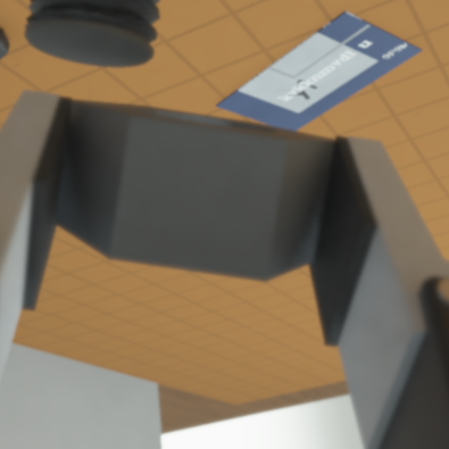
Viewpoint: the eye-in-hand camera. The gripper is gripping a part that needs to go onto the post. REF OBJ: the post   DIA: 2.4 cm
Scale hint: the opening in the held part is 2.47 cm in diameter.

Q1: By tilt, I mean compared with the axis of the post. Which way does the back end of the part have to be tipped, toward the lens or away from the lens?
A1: Toward the lens

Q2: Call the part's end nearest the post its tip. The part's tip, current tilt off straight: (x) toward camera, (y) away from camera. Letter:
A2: x

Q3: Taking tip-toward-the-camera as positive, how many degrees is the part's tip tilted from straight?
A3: 14 degrees

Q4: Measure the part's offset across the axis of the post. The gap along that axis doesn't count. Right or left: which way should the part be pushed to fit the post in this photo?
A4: It should be pushed to the left.

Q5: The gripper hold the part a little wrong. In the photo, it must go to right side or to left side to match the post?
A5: Left side

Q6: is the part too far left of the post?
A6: no

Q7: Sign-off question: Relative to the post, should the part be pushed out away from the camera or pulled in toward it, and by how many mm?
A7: Out away from the camera, 9.0 mm

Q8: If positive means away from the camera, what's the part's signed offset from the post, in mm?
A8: -9.0 mm
